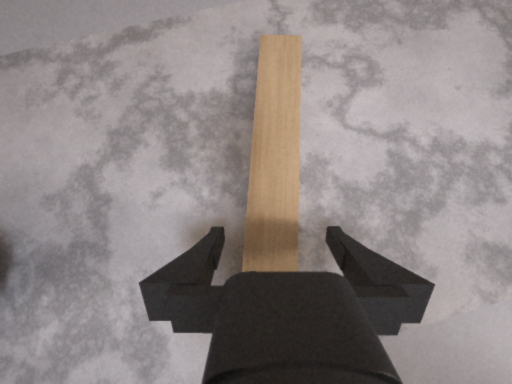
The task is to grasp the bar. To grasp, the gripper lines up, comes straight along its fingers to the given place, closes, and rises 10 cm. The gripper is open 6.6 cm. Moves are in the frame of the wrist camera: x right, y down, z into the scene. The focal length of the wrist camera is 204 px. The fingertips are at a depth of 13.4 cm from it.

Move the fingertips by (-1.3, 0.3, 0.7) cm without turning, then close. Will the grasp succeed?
Yes

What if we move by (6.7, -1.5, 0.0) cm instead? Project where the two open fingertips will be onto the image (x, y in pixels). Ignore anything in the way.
(326, 211) and (428, 210)

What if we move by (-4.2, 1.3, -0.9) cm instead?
(154, 258) and (262, 259)

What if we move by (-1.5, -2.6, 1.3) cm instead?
(206, 193) and (297, 193)
